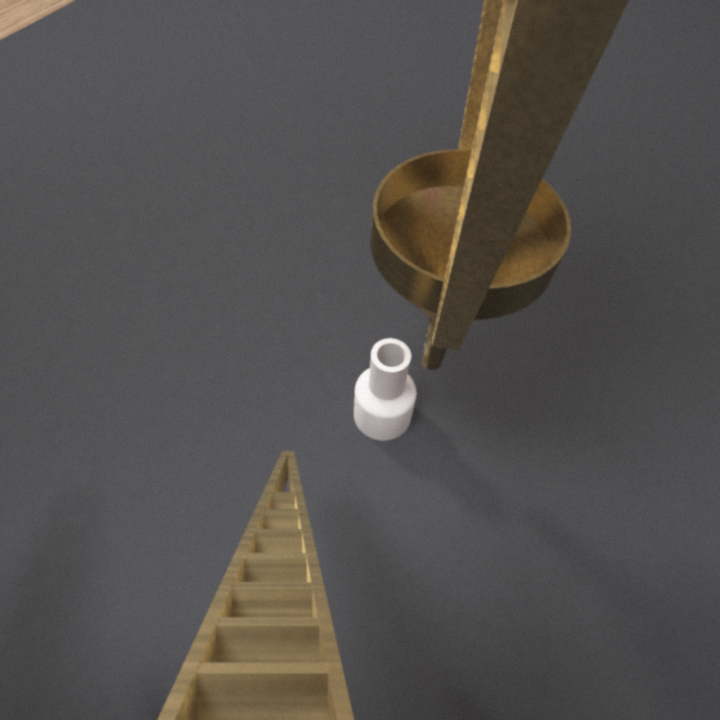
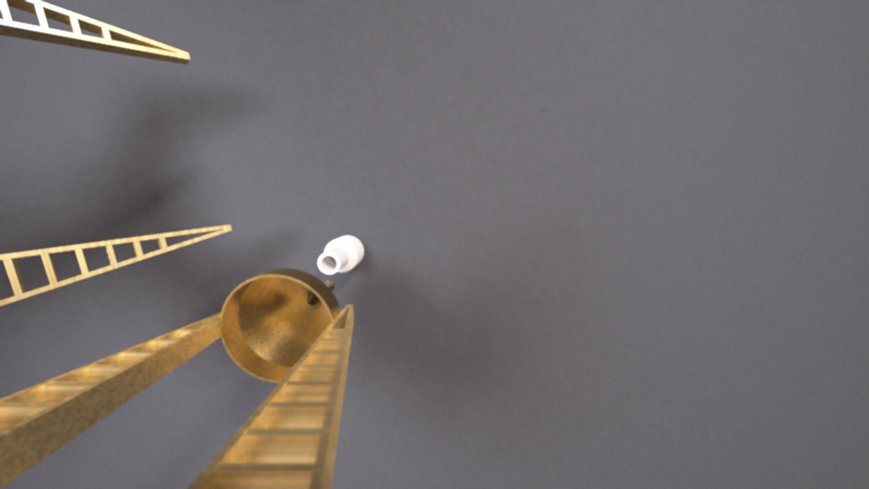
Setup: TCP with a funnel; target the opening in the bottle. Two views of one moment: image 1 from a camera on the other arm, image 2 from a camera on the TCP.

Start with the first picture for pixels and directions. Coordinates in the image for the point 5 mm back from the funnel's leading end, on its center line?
(434, 352)
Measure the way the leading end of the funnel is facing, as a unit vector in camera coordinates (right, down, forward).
[-0.04, 0.55, 0.84]
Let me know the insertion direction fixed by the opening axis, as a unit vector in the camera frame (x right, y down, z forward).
[-0.04, 0.54, 0.84]
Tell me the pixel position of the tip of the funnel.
(431, 361)
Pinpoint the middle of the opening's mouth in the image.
(391, 354)
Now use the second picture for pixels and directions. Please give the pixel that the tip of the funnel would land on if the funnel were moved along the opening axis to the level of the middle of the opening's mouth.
(329, 285)
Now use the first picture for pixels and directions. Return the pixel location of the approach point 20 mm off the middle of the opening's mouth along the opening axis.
(397, 314)
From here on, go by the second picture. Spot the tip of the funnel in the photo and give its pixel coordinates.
(329, 285)
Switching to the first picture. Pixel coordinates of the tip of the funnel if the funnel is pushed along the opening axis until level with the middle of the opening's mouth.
(431, 362)
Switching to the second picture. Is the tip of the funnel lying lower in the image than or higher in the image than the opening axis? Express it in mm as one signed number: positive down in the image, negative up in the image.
12.3
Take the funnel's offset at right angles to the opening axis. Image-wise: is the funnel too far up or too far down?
Too far down
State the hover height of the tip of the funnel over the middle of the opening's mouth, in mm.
0.6 mm
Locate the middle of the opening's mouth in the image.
(328, 263)
